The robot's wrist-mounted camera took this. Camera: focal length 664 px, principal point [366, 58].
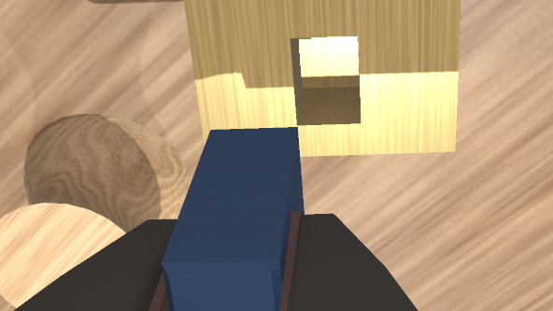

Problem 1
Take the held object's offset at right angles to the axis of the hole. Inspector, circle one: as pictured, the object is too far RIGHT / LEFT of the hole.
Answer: Left
